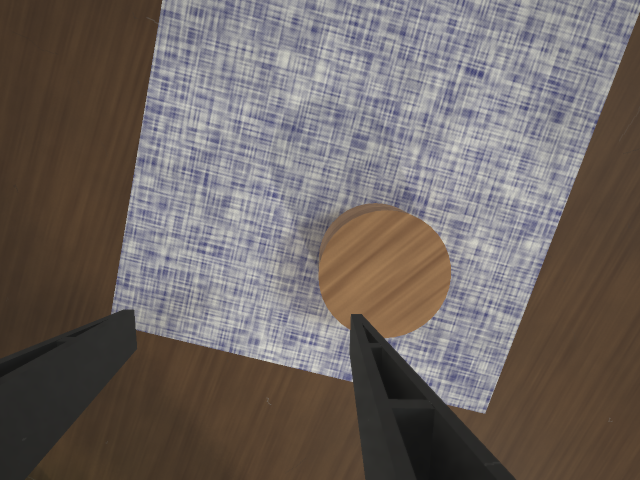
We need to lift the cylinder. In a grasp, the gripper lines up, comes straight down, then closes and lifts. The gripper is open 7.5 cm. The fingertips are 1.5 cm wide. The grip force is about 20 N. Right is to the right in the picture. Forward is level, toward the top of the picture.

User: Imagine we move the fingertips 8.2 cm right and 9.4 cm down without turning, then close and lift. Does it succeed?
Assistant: No
